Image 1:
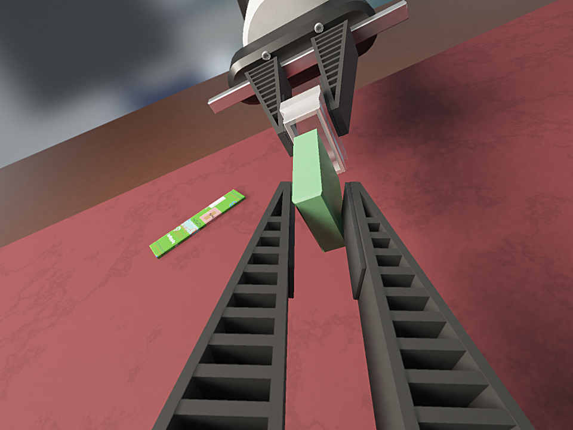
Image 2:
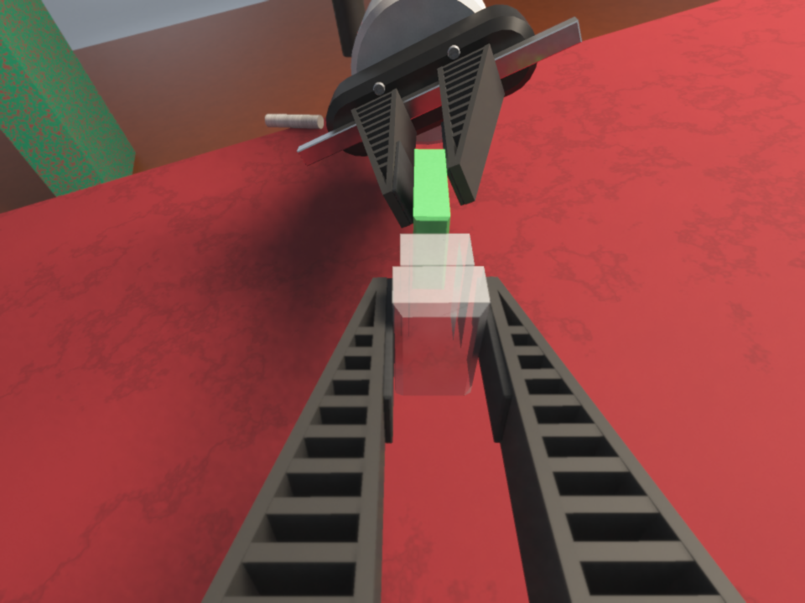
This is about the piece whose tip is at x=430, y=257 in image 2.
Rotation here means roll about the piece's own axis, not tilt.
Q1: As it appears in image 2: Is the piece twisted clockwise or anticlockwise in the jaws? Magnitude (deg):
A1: 25° clockwise

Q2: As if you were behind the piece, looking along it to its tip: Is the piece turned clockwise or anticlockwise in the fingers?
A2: Anticlockwise
